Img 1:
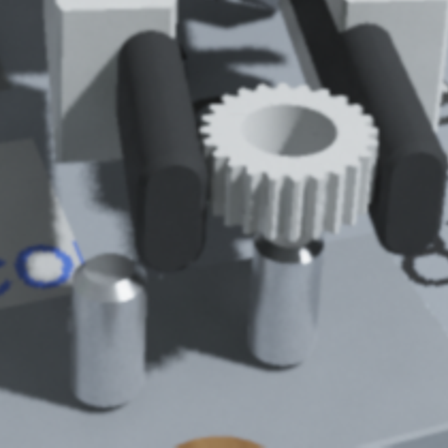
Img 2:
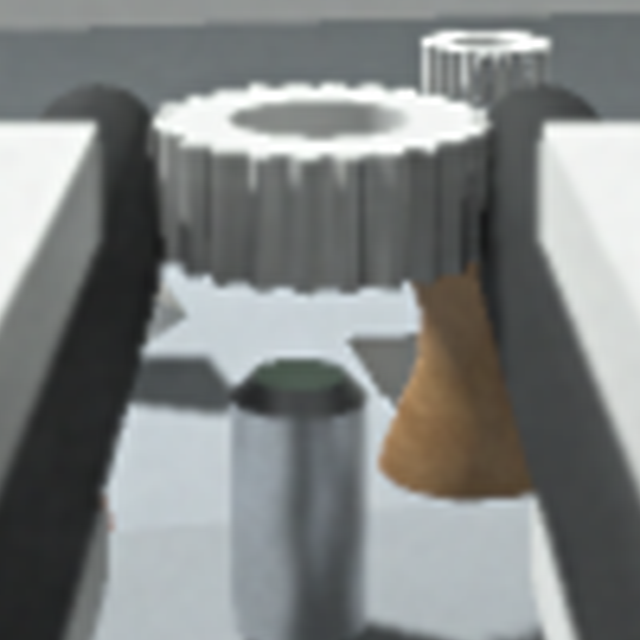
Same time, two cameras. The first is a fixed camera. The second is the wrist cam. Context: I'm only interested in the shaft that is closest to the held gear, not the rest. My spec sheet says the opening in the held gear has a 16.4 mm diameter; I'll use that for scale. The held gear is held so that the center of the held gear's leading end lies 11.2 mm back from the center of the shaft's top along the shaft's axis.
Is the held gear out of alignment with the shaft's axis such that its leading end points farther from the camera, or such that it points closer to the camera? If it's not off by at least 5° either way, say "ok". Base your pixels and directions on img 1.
ok
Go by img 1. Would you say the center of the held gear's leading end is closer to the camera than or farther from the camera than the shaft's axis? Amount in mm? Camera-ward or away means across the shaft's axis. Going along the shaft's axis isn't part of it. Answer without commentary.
closer, 2.9 mm
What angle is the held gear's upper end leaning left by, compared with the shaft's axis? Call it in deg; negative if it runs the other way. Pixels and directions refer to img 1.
0
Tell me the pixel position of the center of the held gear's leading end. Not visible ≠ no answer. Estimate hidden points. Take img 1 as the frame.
(285, 188)
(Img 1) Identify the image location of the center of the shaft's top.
(289, 232)
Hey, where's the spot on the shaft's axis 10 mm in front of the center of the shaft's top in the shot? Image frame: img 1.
(292, 184)
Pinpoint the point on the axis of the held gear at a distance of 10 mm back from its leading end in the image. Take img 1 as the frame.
(289, 138)
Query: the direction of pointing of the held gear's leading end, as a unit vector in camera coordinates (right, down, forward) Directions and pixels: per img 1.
[-0.08, 0.92, 0.39]
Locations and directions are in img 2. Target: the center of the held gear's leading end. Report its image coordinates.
(320, 245)
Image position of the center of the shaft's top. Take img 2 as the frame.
(299, 373)
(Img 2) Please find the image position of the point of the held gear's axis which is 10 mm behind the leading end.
(320, 136)
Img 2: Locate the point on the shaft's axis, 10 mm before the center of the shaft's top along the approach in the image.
(299, 266)
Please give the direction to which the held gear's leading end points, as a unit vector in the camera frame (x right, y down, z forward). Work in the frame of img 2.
[0.00, 0.98, 0.22]
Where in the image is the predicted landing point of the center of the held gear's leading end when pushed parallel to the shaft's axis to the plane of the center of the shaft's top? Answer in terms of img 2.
(320, 363)
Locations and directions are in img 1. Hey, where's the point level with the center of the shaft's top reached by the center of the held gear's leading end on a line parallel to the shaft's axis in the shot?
(281, 242)
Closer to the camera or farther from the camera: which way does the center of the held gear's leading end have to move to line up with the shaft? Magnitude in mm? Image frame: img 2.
closer, 2.6 mm
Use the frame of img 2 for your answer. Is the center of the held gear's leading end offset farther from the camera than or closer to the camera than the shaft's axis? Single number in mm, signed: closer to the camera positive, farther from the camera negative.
-2.6
